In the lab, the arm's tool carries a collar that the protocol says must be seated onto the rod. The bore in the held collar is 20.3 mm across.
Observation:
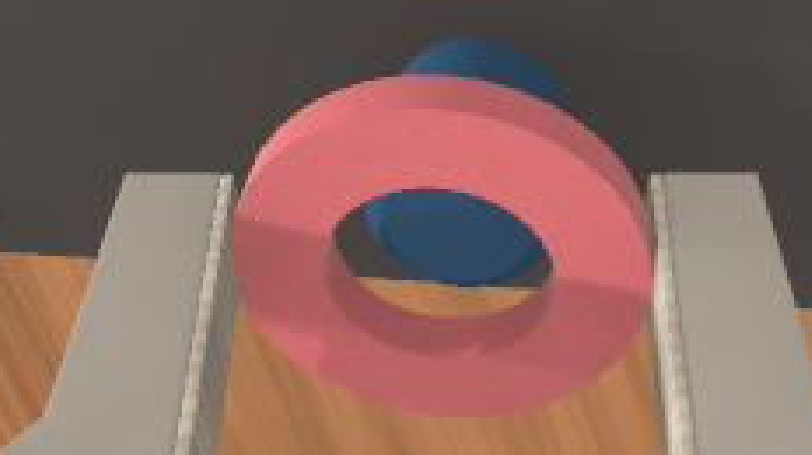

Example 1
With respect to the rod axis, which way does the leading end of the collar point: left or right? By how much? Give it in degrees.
left, 1°

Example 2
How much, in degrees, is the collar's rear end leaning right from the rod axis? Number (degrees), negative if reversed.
1

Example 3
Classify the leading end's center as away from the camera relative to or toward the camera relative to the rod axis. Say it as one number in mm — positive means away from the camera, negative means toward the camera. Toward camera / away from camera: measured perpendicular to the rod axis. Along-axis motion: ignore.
0.5

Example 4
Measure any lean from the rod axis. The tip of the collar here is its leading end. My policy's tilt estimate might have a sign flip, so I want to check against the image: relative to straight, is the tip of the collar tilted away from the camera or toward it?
The tip is tilted toward the camera.
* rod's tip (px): [459, 218]
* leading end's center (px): [445, 237]
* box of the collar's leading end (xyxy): [244, 72, 650, 376]
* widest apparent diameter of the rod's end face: 157 px
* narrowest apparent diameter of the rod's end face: 130 px
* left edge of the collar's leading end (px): [244, 201]
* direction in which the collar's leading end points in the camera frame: [0.10, -0.56, 0.83]
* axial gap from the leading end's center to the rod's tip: 2.8 mm
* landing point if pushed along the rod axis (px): [448, 220]
